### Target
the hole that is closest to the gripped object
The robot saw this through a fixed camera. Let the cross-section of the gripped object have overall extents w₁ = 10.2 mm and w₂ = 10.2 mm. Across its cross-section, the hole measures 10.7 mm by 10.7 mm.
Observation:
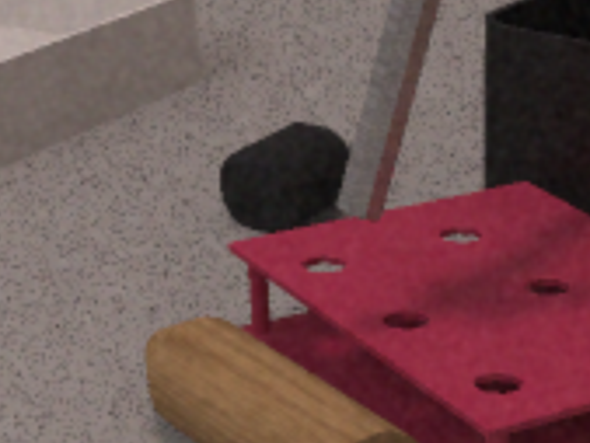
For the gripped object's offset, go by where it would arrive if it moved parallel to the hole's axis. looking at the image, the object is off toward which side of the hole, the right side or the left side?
the left side
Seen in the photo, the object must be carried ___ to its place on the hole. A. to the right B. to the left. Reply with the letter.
A
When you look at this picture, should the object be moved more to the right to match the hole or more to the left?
right
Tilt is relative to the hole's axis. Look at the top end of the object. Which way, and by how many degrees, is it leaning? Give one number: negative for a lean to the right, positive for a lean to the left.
-17°
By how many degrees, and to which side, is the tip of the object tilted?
17° to the left
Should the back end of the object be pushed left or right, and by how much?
Left, 17°
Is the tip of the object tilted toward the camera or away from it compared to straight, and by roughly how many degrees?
Toward the camera, 6°
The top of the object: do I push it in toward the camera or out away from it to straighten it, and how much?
In toward the camera, 6 degrees
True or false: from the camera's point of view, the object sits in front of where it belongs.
True
